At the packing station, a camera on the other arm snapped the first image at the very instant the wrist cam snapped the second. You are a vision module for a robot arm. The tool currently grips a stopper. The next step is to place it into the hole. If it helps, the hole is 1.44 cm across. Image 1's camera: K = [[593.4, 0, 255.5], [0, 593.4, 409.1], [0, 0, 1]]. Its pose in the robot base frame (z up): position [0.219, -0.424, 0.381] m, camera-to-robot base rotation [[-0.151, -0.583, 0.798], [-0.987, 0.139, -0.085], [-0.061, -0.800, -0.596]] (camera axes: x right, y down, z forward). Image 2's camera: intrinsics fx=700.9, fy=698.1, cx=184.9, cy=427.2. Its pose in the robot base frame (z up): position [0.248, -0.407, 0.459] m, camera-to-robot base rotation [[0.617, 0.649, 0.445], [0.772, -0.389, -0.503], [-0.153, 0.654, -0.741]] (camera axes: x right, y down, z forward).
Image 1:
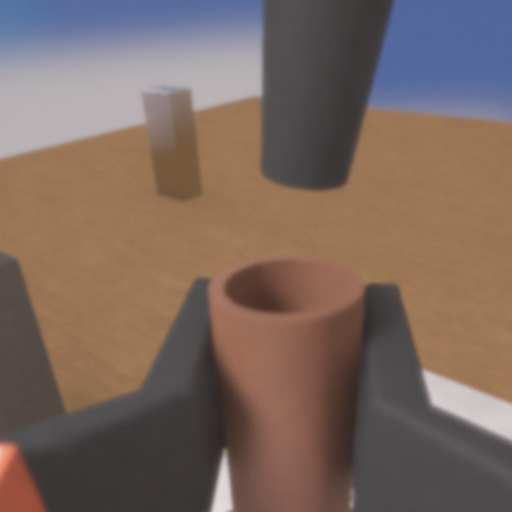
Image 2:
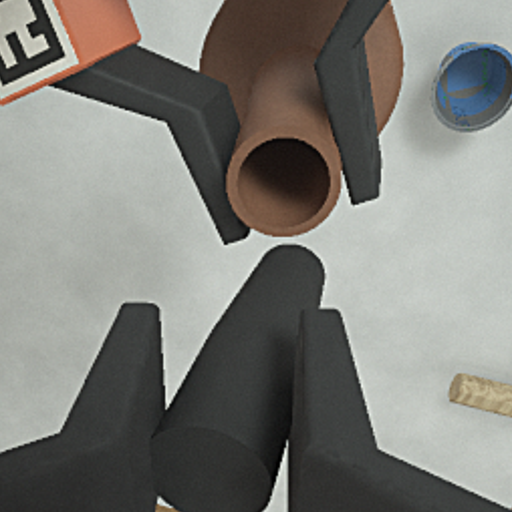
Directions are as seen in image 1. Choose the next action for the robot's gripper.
Swing the stopper's back end 8° left and 4° to the far side, pivoting on its leading end. Shift the stopper 2.4 mm left and 10.5 mm to the near side. Then push it straight in.
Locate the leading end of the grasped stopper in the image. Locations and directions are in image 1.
(304, 174)
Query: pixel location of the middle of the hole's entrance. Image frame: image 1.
(285, 284)
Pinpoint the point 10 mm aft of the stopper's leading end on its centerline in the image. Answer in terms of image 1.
(317, 80)
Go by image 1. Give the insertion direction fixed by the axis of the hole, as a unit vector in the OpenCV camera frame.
[0.05, 0.80, 0.60]
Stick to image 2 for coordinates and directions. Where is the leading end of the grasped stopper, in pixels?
(291, 274)
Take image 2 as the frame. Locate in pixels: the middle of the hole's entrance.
(283, 184)
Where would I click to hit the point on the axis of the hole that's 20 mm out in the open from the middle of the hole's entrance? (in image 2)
(274, 243)
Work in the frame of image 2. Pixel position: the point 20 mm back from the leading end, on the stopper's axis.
(261, 346)
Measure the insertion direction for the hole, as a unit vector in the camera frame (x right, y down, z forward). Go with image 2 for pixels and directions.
[0.16, -0.66, 0.74]
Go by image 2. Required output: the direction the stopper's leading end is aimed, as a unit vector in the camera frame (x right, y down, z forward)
[0.31, -0.64, 0.71]
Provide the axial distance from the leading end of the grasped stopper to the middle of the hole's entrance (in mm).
9.3
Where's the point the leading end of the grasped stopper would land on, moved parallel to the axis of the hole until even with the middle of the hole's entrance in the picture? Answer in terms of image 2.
(293, 247)
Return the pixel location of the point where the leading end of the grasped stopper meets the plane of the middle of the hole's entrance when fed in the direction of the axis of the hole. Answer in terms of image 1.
(304, 248)
